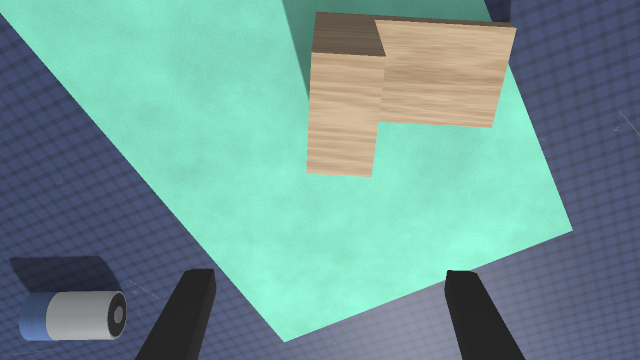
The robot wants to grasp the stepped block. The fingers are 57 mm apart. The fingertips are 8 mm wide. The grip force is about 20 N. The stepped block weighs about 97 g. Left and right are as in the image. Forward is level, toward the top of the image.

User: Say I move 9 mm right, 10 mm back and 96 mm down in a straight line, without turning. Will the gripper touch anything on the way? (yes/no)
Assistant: no
